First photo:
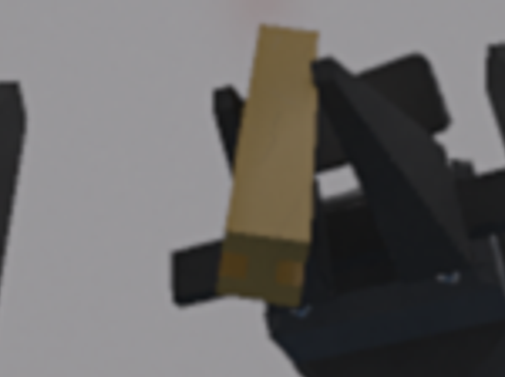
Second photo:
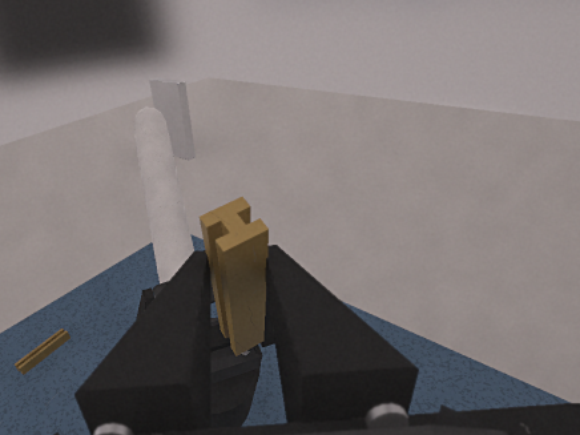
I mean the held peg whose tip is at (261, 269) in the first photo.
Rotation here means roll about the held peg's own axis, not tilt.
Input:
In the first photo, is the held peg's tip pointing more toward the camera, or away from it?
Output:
Toward
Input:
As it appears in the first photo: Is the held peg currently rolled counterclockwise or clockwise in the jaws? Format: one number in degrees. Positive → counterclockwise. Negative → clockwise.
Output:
-27
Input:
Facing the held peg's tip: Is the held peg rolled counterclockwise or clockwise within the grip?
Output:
Clockwise
